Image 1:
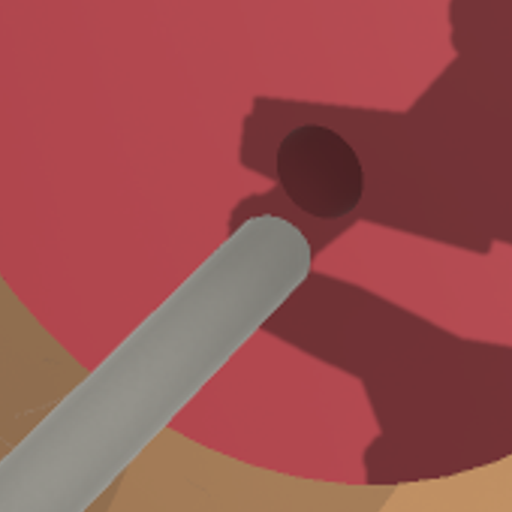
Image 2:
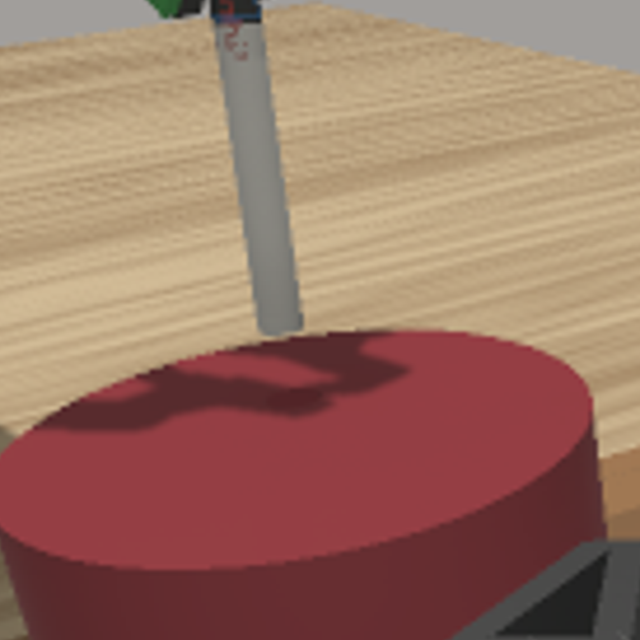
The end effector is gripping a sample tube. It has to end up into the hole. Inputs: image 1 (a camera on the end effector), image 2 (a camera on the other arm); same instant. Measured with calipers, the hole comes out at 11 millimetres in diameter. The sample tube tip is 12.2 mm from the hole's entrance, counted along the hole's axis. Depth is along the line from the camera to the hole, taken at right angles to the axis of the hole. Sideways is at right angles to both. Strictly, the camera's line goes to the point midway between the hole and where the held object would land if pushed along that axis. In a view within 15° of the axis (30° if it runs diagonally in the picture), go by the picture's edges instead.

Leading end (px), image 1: (277, 247)
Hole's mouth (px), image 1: (319, 172)
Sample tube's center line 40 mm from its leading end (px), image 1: (55, 472)
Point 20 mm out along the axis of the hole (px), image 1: (210, 242)
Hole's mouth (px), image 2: (293, 398)
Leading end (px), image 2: (281, 331)
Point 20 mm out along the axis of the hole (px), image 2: (272, 299)
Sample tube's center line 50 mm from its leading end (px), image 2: (243, 61)
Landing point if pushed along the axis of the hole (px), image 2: (293, 390)
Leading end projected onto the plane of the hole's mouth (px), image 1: (341, 204)

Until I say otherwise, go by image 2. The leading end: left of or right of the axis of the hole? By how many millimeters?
Right, 0.4 mm

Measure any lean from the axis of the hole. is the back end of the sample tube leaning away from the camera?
yes

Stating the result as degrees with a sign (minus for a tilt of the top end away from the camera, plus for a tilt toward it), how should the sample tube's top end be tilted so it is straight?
+8°

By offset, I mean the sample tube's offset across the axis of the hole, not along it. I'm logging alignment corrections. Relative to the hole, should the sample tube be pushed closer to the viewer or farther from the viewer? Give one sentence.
It should be pushed closer to the viewer.

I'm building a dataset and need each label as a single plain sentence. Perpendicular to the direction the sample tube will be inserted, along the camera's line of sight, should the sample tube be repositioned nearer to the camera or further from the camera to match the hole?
It should be repositioned nearer to the camera.

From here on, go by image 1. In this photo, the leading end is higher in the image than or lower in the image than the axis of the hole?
Lower

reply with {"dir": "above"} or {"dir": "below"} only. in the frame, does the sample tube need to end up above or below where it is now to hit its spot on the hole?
{"dir": "above"}
